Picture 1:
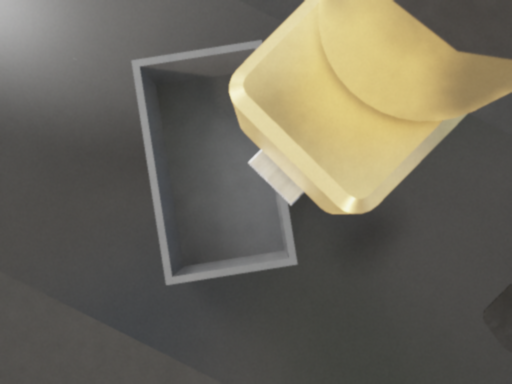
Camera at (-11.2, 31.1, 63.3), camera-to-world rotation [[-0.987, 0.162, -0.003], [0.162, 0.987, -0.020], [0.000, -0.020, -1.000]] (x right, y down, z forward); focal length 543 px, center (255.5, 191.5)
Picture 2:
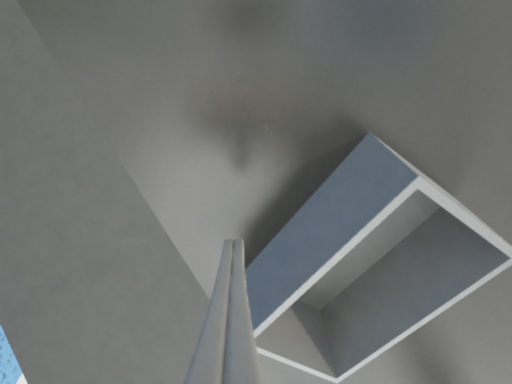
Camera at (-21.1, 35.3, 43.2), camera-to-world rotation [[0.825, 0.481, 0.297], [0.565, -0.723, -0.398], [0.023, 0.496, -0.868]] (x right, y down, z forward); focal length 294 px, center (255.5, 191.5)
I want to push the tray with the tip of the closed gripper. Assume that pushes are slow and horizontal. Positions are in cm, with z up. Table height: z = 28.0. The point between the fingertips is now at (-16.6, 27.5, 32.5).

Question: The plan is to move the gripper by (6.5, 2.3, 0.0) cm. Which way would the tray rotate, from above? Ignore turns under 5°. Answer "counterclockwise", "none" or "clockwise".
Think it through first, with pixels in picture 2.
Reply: The push goes from (234, 245) to (369, 271).
In picture 2, it goes mostly right.
The center of mass is at (349, 260). Projected to the push's height, it's at (362, 292).
The push's line passes above the center of mass.
Pushing right, above the center of mass, turns it clockwise.
Answer: clockwise

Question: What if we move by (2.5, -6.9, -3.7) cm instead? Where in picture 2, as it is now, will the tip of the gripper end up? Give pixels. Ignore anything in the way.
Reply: (213, 290)

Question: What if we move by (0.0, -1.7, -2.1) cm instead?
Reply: (219, 240)

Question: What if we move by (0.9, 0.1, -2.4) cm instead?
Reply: (250, 223)
